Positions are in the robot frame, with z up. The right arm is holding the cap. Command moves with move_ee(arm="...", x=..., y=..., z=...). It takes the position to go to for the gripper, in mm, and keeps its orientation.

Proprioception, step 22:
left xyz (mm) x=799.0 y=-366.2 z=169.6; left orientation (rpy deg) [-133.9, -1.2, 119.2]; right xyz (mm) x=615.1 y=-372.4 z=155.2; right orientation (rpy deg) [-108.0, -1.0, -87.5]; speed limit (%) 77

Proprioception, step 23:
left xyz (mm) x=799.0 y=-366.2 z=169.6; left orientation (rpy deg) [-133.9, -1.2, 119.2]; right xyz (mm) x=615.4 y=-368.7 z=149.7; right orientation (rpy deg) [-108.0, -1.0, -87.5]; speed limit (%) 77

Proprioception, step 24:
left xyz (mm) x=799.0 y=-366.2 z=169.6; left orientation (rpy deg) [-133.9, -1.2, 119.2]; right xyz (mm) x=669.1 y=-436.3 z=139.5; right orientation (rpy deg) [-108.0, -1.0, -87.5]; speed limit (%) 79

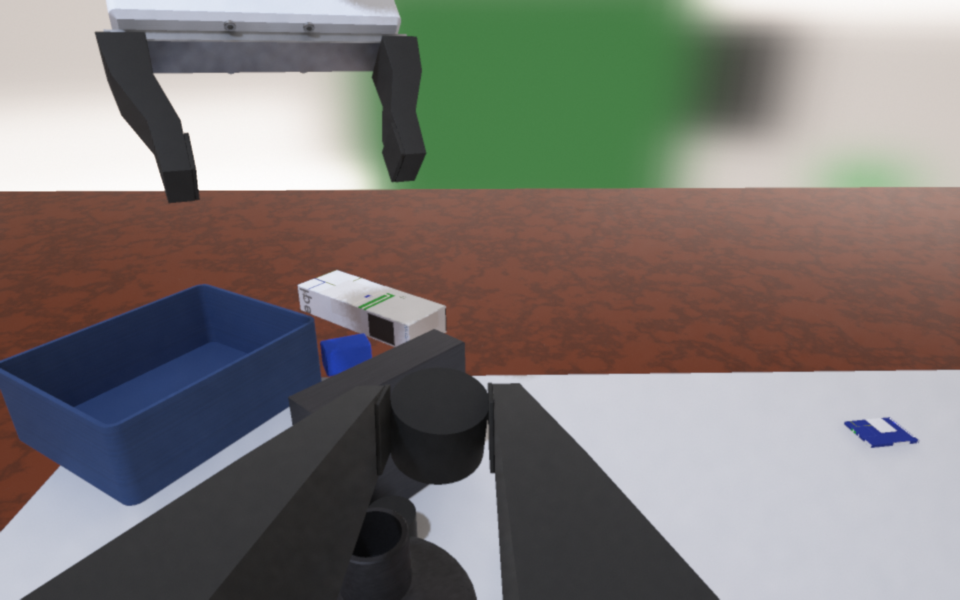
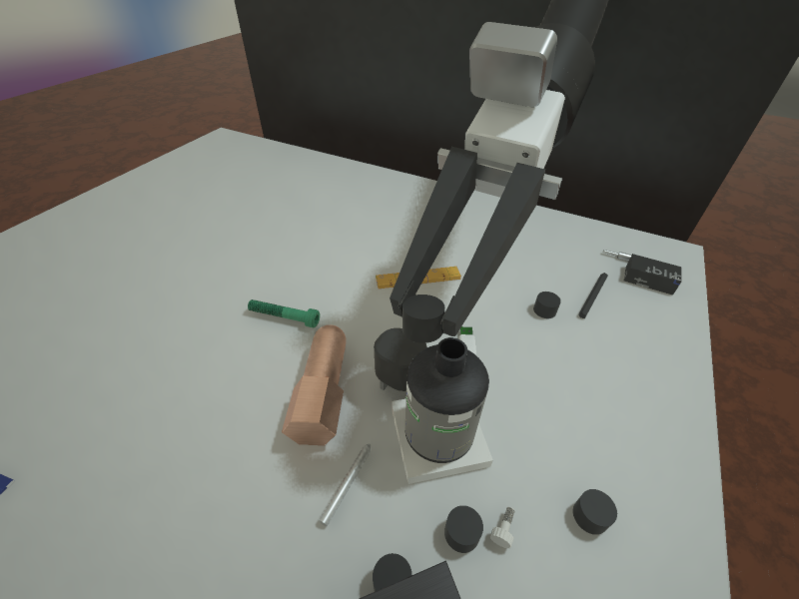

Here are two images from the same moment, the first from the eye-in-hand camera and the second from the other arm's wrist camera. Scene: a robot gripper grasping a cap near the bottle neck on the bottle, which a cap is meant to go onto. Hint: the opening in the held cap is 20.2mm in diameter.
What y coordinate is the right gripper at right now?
-436.3
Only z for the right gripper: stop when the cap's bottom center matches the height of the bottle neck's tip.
move_ee(arm="right", x=669.1, y=-436.3, z=120.7)
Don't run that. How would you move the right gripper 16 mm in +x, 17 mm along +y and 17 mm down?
move_ee(arm="right", x=685.1, y=-419.3, z=122.5)
